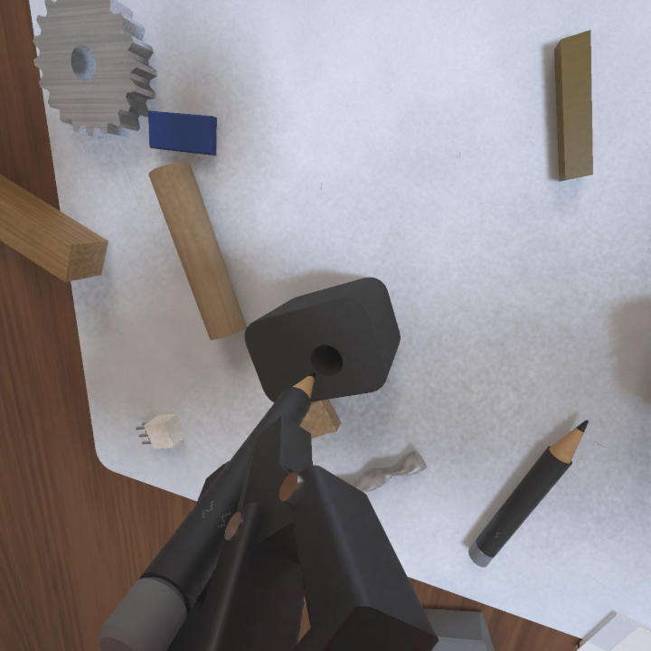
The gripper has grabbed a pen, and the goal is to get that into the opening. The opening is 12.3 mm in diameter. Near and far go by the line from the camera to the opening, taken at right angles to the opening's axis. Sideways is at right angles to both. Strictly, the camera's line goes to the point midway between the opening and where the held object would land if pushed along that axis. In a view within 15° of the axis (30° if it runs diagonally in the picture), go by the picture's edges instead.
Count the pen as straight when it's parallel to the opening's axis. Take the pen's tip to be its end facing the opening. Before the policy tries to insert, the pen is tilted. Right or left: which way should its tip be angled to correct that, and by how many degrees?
Right, 3 degrees
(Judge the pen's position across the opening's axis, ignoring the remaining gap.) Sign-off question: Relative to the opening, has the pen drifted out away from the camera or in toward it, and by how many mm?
Out away from the camera, 5.0 mm
